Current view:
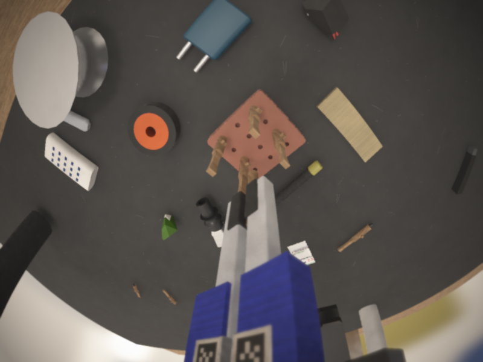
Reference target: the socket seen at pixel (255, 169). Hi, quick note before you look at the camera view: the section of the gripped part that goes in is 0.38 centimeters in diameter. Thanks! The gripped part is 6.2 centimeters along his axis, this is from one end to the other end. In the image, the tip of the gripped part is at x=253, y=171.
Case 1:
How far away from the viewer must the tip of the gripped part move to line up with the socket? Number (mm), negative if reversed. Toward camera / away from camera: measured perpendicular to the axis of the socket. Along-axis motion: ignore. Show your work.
Tip at x=253, y=171, socket at x=255, y=169
Gap along the axis ≈ 26.9 mm
Pushed straight in, it lands at x=253, y=156
Its miss has a component of 12.9 px toward the viewer
Scale that way ≈ 0.95 px/mm
Offset = 12.9 / 0.95 = 13.6 mm
Final answer: 13.6

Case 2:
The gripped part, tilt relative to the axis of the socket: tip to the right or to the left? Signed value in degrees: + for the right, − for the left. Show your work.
Tip at x=253, y=171
10 mm back along its center line: x=252, y=178
If it were straight, that would be at x=253, y=178
The difference has a component of 0.1 px to the left
At about 1.31 px/mm, that's 0.1 / 1.31 = 0.1 mm
Its tail end leans asin(0.1 / 10) = 1° that way, so its tip points to the right
Final answer: 1
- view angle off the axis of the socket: 30 degrees
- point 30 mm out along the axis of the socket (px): x=255, y=187
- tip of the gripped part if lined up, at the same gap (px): x=255, y=185
